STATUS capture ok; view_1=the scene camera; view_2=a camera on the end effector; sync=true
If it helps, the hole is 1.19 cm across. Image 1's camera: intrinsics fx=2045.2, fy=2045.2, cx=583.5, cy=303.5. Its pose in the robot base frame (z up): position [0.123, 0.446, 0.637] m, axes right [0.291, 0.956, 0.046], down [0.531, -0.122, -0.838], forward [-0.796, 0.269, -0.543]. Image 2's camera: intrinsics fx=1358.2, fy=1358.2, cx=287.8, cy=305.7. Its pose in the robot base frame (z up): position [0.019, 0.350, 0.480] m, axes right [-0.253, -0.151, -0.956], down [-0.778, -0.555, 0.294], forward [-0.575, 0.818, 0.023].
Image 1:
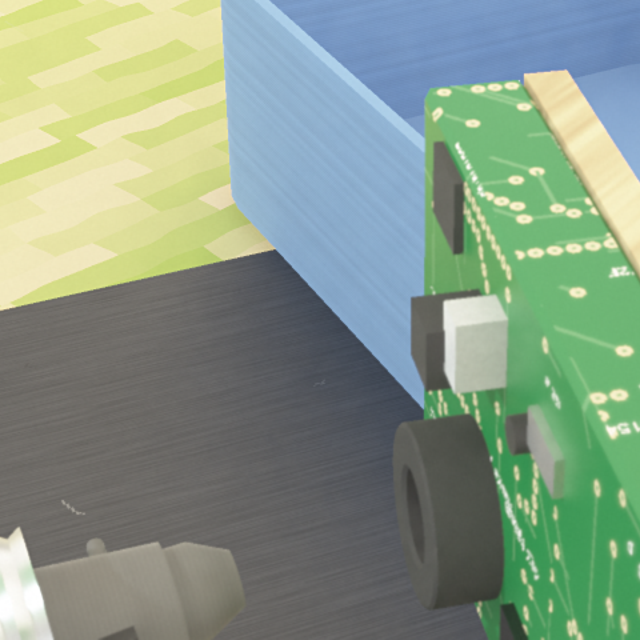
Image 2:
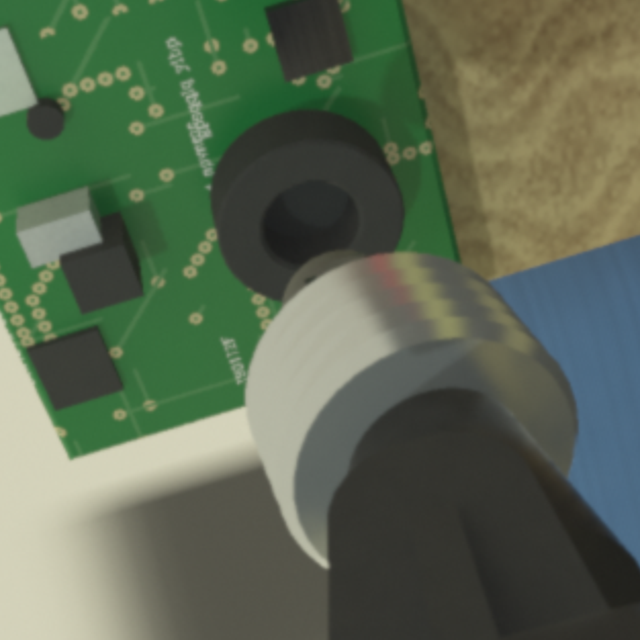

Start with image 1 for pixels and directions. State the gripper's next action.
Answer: Swing the held insert's rear end 8.7° up in the image, pivoting on its tip. Shift the held insert 4.0 mm up in the image and 5.6 mm away from the camera. Then slide it straight in.
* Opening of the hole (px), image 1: (412, 516)
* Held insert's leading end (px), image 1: (237, 578)
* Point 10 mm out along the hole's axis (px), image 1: (331, 528)
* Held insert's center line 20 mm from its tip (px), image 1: (66, 632)
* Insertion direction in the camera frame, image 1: [0.96, -0.12, 0.27]
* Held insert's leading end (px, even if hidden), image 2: (326, 283)
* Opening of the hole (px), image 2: (312, 226)
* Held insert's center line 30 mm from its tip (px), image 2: (414, 430)
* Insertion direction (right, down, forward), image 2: [-0.15, -0.56, 0.82]
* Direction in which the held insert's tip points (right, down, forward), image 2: [-0.22, -0.43, 0.87]
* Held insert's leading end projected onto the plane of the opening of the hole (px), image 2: (293, 180)
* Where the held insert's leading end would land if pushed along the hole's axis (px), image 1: (425, 548)
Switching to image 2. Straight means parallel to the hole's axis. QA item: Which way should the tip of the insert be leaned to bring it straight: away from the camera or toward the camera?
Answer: The tip should be leaned 6.1° toward the camera.
